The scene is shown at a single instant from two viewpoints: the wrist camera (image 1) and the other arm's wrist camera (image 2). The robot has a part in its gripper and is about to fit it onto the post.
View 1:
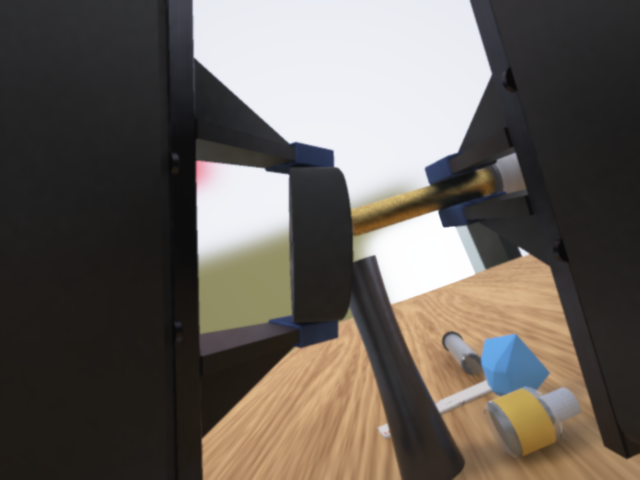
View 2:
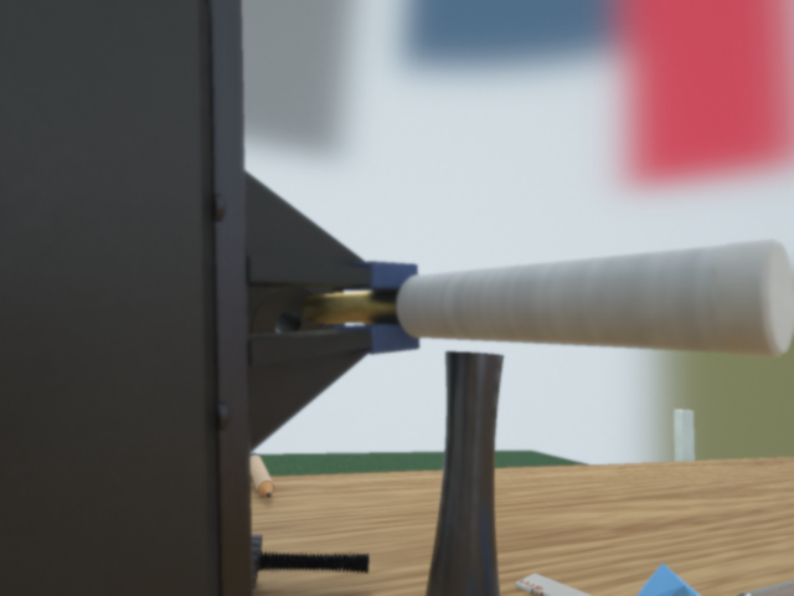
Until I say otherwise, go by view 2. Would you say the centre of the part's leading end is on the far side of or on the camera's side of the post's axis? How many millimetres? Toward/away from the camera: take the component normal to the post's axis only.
5.5 mm to the camera's side
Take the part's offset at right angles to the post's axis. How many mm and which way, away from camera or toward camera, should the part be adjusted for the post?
5.5 mm away from the camera.
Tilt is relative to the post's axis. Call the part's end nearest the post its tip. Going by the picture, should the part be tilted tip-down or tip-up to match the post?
tip-up
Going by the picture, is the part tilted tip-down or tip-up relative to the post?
tip-down
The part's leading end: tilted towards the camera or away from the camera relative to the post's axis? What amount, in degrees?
1° away
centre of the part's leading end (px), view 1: [339, 243]
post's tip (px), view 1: [351, 223]
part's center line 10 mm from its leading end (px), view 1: [305, 244]
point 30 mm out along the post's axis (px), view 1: [257, 252]
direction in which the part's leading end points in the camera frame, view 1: [0.99, -0.02, 0.10]
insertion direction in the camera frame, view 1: [0.95, -0.30, 0.09]
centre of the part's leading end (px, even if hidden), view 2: [288, 324]
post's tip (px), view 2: [314, 309]
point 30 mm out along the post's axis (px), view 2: [270, 310]
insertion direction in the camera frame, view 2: [0.65, -0.03, -0.76]
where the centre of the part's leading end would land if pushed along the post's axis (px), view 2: [298, 324]
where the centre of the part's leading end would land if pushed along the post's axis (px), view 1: [358, 237]
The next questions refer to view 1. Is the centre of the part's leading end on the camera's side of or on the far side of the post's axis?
camera's side
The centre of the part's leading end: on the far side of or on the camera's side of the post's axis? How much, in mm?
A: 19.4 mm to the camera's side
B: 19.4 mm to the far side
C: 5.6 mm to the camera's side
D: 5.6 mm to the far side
C
